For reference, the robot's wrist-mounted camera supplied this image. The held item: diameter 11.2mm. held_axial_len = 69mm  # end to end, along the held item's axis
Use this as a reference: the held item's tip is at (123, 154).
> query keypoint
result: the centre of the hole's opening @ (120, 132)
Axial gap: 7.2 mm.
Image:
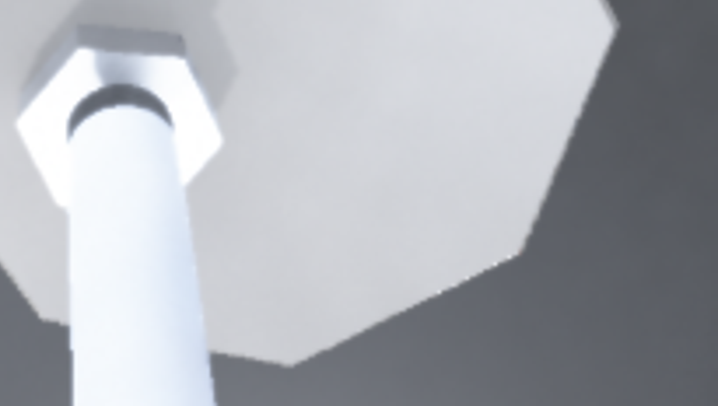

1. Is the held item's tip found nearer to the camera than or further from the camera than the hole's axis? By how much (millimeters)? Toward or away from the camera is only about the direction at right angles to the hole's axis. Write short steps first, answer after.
Tip at (123, 154), hole at (120, 132)
Gap along the axis ≈ 7.2 mm
Pushed straight in, it lands at (121, 118)
Its miss has a component of 13.8 px nearer to the camera
Scale that way ≈ 8.32 px/mm
Offset = 13.8 / 8.32 = 1.7 mm
Answer: 1.7 mm nearer
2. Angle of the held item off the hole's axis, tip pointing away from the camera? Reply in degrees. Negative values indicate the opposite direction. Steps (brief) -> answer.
If it were straight, the held item would be seen about 31° from end-on
It's seen about 33° from end-on
Its back end leans 33 - 31 = 2° further from the camera, so its tip points nearer to the camera
Answer: -2
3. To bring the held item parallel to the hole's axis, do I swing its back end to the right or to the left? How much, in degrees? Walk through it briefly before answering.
Tip at (123, 154)
30 mm back along its center line: (139, 351)
If it were straight, that would be at (133, 340)
The difference has a component of 5.9 px to the right
At about 12.05 px/mm, that's 5.9 / 12.05 = 0.5 mm
Its back end leans asin(0.5 / 30) = 1° that way, so its tip points to the left
Answer: 1° left
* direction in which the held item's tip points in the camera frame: [-0.09, -0.44, 0.89]
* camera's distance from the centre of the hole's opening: 16.6 cm
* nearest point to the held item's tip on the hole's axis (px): (122, 168)
